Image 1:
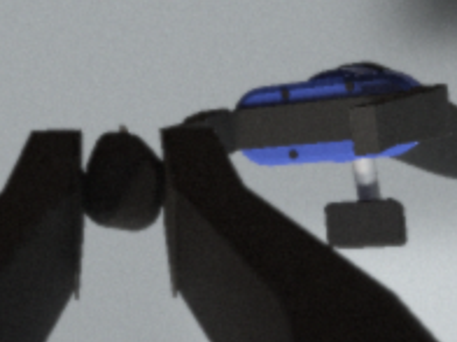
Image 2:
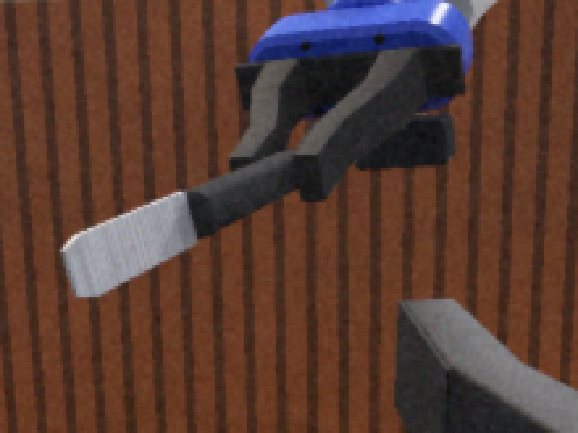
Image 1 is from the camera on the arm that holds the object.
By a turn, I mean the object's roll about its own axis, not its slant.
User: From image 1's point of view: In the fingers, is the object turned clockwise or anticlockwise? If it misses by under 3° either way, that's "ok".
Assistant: clockwise
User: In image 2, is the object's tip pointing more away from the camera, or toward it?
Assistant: toward
